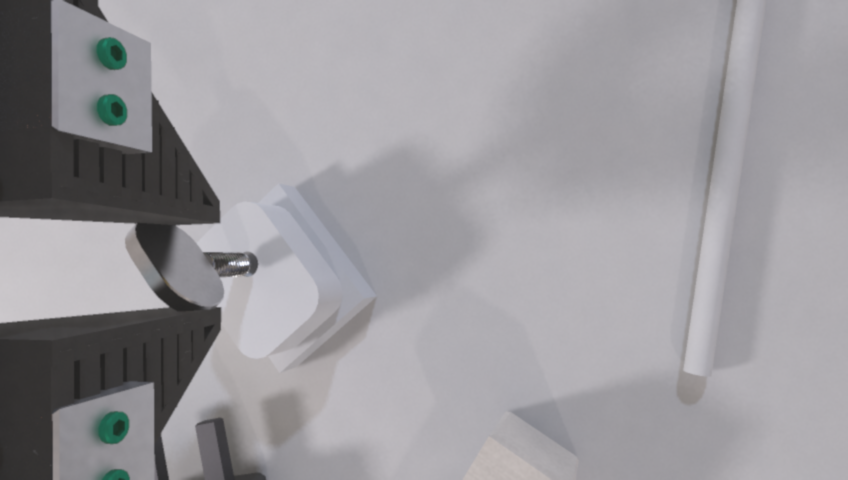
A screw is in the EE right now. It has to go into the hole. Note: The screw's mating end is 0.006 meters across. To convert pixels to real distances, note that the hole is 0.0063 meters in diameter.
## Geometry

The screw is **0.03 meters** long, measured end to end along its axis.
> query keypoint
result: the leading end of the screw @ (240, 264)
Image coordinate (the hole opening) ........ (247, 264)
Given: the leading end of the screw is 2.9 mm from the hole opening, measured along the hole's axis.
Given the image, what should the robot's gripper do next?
It's lined up and straight, so guide it straight in.
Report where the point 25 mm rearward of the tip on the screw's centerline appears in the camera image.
(164, 266)
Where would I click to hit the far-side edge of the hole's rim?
(236, 264)
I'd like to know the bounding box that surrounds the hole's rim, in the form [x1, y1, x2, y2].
[236, 251, 258, 276]
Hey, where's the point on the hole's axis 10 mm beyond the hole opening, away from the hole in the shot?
(221, 264)
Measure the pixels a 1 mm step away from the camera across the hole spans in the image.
3.4
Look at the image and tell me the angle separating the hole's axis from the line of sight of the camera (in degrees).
35°
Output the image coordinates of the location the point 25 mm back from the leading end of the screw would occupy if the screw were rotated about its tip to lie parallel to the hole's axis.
(164, 266)
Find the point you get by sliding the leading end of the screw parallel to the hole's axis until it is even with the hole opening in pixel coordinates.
(247, 264)
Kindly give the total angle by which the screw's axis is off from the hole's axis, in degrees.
0°
